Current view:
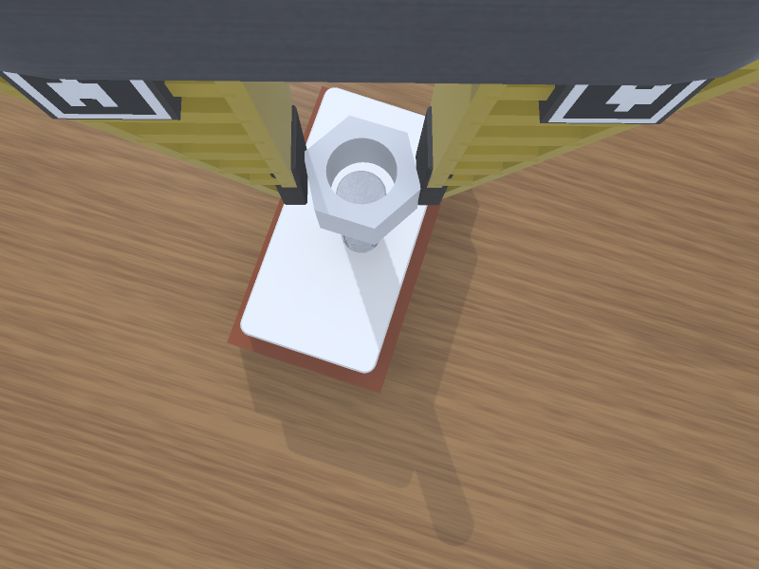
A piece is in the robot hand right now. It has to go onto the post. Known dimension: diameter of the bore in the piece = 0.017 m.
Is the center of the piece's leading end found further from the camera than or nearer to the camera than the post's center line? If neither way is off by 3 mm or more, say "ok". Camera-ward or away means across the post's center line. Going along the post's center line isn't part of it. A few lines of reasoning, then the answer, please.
Bottom at [363, 192], post at [361, 194]
Gap along the axis ≈ 22.7 mm
Pushed straight on, it lands at [363, 216]
Its miss has a component of 22.0 px nearer to the camera
Scale that way ≈ 3.18 px/mm
Offset = 22.0 / 3.18 = 6.9 mm
So: Nearer
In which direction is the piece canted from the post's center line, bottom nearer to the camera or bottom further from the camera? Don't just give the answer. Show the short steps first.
Bottom at [363, 192]
10 mm back along its center line: [362, 176]
If it were straight, that would be at [363, 179]
The difference has a component of 2.5 px further from the camera
At about 3.92 px/mm, that's 2.5 / 3.92 = 0.6 mm
Its tail end leans asin(0.6 / 10) = 3° that way, so its bottom points nearer to the camera
So: Nearer
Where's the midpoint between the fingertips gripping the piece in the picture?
[362, 178]
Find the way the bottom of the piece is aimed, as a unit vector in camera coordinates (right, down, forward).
[-0.01, 0.22, 0.98]
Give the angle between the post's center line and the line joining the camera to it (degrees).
18
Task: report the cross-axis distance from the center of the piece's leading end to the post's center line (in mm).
6.9
